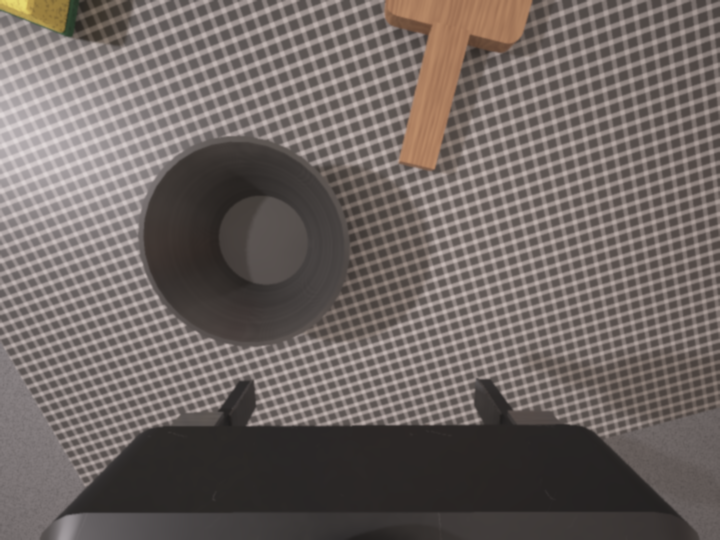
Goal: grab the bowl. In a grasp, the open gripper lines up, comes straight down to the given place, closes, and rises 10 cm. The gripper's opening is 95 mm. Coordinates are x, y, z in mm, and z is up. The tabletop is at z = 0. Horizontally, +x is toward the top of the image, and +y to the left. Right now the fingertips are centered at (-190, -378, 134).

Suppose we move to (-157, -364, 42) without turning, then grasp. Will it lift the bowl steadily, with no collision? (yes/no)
no
